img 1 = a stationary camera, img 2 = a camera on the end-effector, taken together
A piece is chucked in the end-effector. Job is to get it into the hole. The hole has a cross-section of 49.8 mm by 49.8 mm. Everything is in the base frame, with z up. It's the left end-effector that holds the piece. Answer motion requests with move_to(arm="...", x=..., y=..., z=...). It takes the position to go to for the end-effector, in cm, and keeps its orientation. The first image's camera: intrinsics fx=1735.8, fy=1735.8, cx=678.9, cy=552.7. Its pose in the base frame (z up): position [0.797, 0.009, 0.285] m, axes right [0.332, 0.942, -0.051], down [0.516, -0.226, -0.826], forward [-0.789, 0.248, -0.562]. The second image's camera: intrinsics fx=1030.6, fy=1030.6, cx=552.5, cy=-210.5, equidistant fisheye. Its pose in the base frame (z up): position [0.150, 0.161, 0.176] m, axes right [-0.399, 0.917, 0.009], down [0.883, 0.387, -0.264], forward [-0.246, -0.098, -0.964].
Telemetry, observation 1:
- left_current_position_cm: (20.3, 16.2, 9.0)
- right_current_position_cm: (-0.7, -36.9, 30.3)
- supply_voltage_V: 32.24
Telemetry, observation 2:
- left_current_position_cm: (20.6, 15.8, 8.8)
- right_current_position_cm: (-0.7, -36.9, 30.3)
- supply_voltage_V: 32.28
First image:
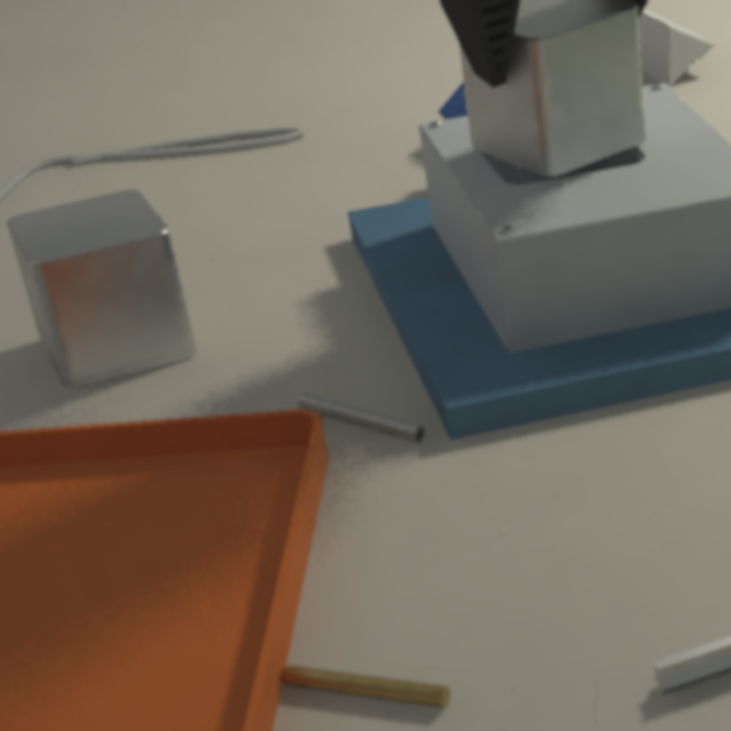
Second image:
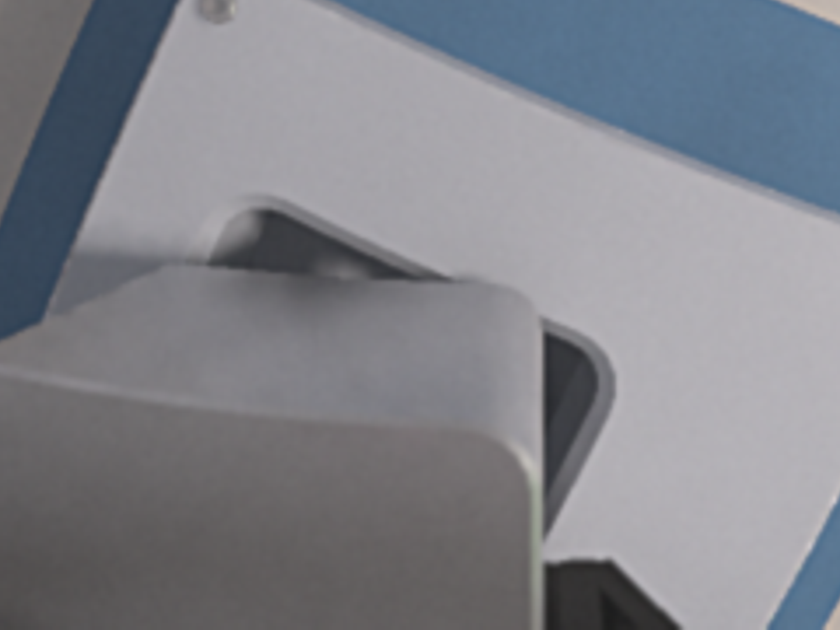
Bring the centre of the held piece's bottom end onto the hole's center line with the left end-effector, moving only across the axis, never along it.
move_to(arm="left", x=20.5, y=15.8, z=8.8)
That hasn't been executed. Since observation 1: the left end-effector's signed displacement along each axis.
(0.3, -0.4, -0.2)
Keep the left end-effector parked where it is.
move_to(arm="left", x=20.6, y=15.8, z=8.8)
